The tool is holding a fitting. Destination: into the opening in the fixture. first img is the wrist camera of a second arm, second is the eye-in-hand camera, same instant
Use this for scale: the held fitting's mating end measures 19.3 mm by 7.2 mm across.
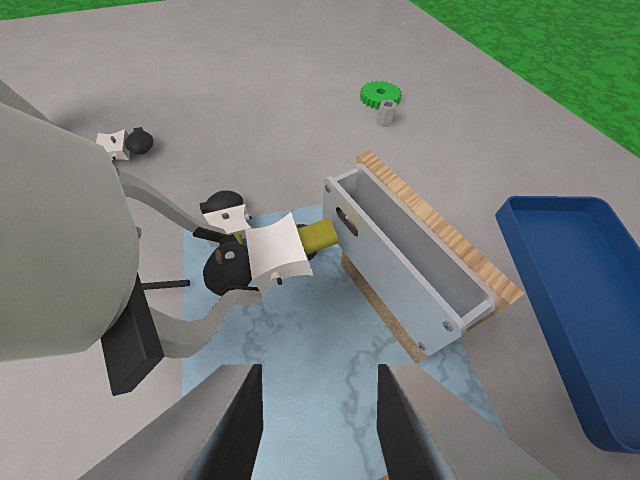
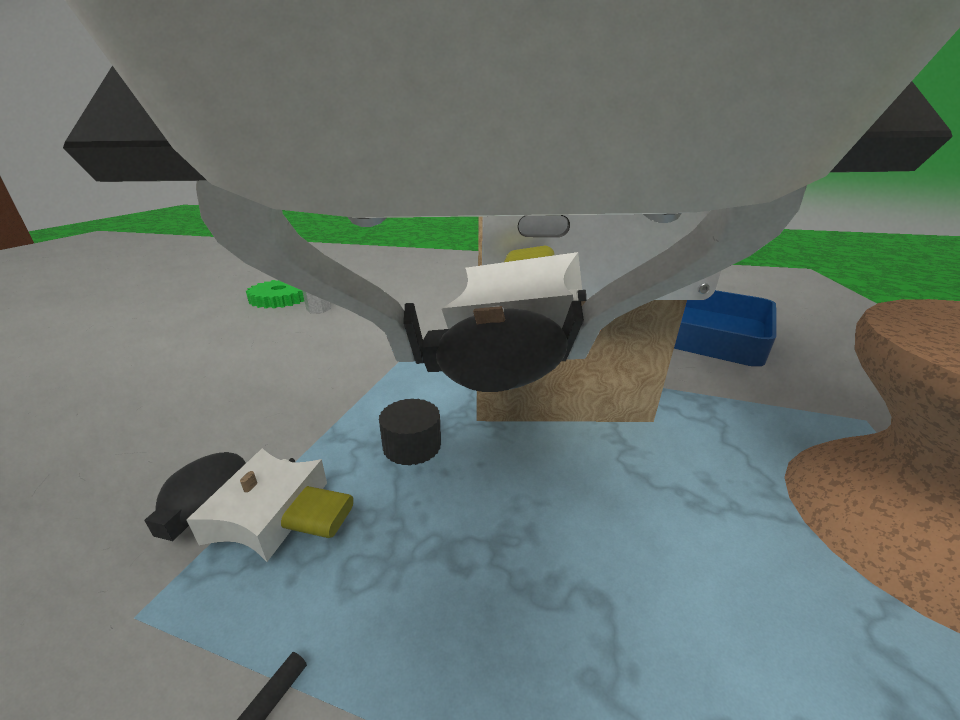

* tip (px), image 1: (333,229)
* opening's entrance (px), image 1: (346,221)
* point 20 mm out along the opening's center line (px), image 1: (315,237)
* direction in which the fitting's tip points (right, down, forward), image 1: [0.94, -0.35, 0.03]
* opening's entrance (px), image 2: (543,226)
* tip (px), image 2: (530,256)
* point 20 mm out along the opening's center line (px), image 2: (552,236)
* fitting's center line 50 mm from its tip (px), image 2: (507,323)
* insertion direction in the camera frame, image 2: [-0.01, -0.49, 0.87]
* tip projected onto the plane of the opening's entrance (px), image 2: (529,253)
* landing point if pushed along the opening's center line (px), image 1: (340,226)

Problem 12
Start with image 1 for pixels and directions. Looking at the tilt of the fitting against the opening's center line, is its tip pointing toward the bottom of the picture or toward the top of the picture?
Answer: down

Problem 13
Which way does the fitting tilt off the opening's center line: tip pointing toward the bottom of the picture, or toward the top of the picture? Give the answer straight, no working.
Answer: down

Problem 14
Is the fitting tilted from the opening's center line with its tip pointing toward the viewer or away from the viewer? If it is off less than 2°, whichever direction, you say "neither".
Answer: toward

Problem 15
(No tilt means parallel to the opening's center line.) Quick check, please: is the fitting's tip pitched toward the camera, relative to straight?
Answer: Yes

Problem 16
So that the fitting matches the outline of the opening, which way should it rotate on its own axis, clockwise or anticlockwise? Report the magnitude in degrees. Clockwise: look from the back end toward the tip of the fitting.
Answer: clockwise, 13.8°

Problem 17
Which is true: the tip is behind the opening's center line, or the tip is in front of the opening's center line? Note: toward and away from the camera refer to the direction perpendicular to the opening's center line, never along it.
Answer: behind

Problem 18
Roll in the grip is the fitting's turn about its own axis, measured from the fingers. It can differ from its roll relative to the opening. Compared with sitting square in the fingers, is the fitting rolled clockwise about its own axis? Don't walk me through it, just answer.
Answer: no
